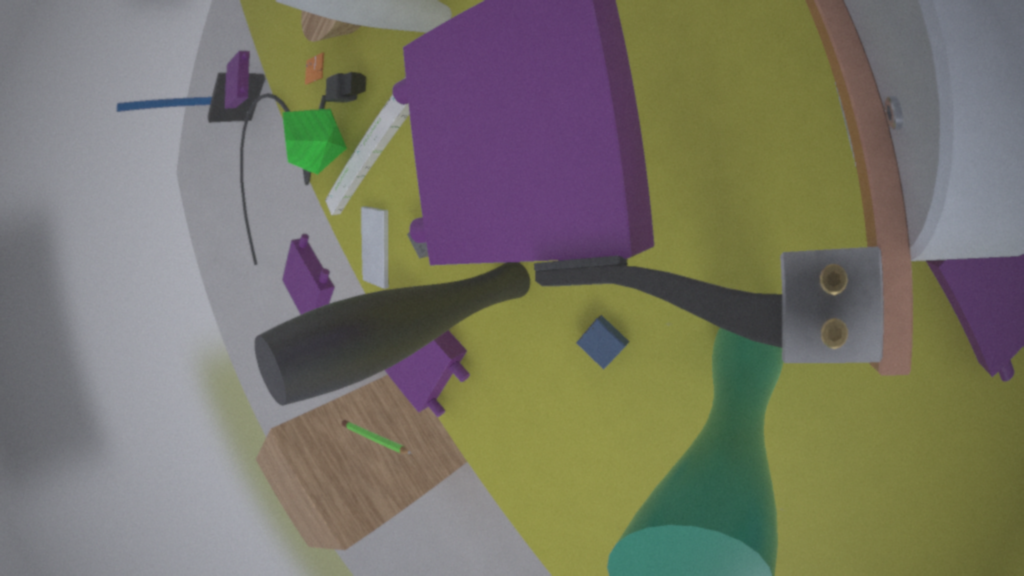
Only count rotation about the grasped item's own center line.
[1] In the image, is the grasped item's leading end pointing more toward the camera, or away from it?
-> Away
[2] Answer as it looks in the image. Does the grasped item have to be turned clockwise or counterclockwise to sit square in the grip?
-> Clockwise
